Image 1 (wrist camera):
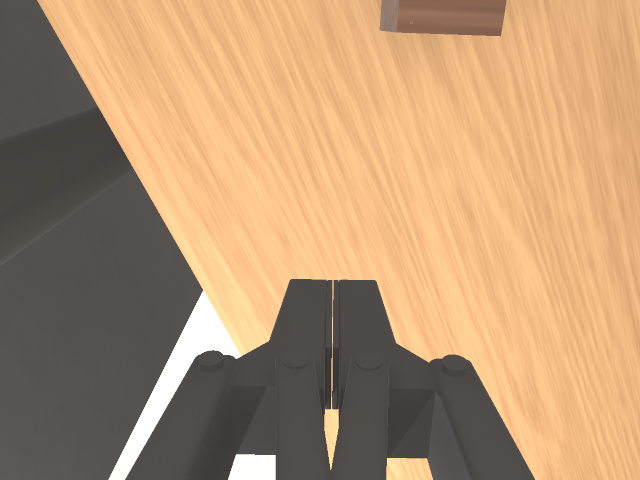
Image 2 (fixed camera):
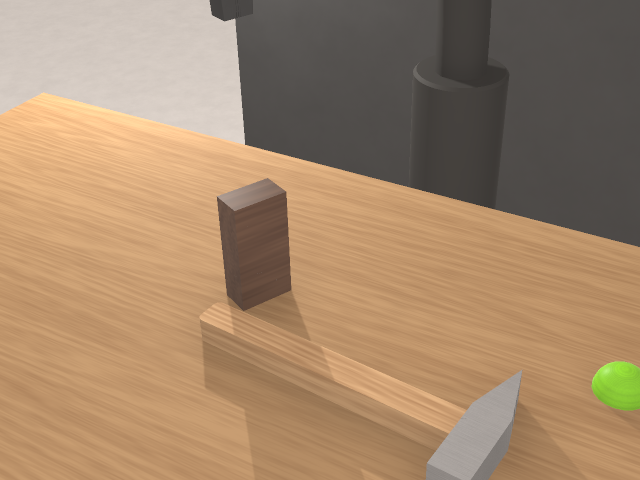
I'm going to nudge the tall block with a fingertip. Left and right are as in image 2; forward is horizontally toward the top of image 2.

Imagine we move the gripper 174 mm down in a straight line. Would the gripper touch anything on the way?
Yes
